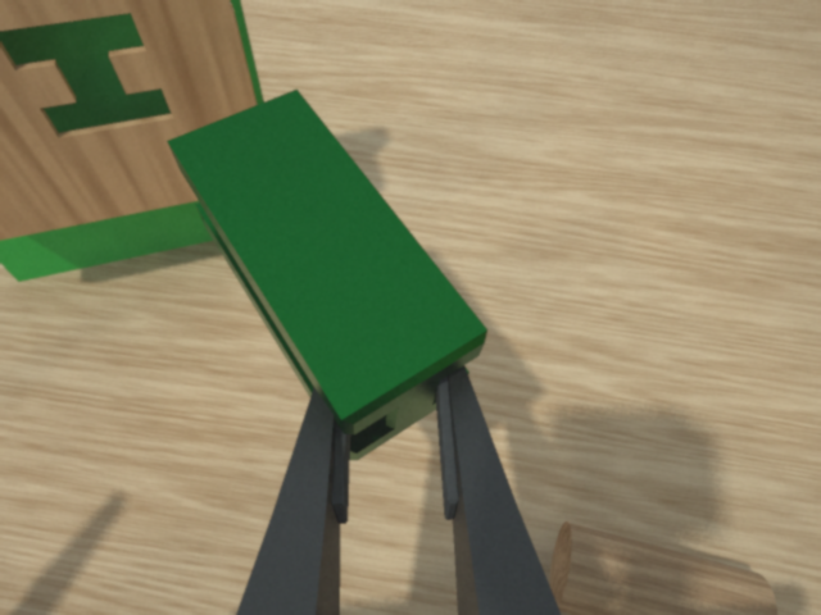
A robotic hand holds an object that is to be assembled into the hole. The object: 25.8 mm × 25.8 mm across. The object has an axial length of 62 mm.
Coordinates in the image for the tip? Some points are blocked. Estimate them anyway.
(245, 158)
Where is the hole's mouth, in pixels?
(92, 79)
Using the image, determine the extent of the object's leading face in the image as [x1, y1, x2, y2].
[175, 96, 300, 212]
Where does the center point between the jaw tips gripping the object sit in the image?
(392, 365)
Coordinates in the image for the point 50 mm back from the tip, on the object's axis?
(377, 349)
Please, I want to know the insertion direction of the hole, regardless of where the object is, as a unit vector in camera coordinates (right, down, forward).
[-0.30, -0.81, 0.51]
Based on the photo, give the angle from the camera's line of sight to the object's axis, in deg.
48 deg
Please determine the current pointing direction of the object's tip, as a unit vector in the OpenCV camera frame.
[-0.56, -0.75, 0.35]
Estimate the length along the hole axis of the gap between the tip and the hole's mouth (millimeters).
32.5 mm
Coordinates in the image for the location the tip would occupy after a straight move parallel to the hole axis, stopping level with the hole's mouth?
(224, 64)
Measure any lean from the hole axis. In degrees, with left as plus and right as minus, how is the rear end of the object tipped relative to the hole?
-18°
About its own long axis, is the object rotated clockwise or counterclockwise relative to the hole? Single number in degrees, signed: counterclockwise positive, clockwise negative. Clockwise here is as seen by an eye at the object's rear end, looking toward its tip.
0
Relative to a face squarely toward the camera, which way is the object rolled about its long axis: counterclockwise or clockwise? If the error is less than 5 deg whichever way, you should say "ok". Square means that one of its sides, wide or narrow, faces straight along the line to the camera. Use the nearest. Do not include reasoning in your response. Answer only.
Clockwise
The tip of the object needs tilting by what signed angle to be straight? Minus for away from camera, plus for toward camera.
-2°
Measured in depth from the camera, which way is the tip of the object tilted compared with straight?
Toward the camera
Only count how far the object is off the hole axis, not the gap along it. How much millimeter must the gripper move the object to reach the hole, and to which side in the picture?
28.2 mm to the left
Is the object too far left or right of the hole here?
right
